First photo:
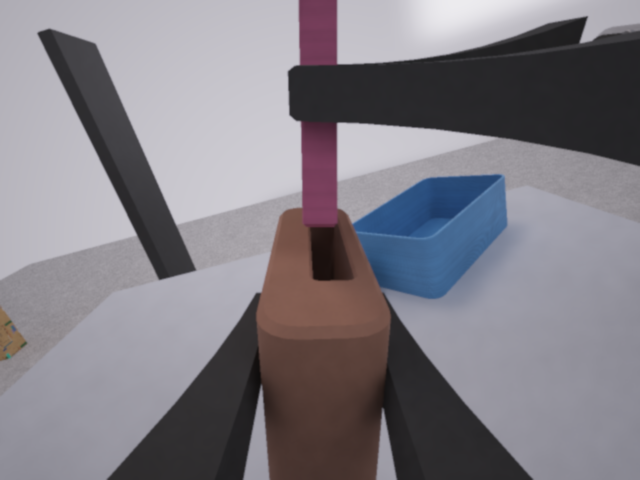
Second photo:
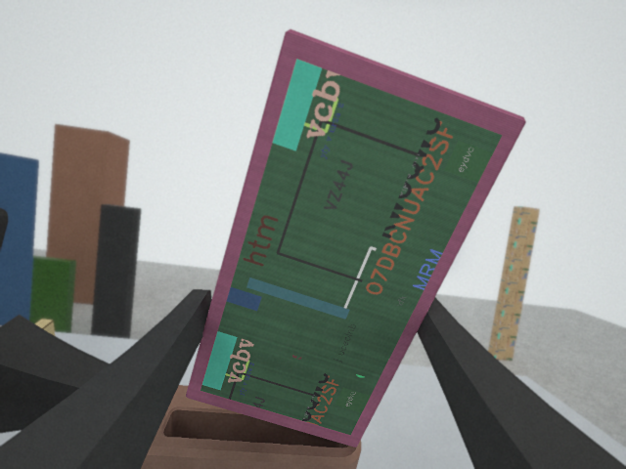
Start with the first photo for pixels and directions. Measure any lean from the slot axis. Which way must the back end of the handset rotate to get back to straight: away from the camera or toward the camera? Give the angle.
Toward the camera, 10.6°
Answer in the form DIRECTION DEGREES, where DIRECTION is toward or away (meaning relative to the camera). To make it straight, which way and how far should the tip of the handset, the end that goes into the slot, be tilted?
away 10.6
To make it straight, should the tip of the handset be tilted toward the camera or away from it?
The tip should be tilted 10.6° away from the camera.
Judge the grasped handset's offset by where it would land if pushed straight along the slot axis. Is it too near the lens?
No
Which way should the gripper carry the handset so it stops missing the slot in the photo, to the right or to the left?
It should carry it to the right.
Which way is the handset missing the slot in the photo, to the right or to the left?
It's missing it to the left.
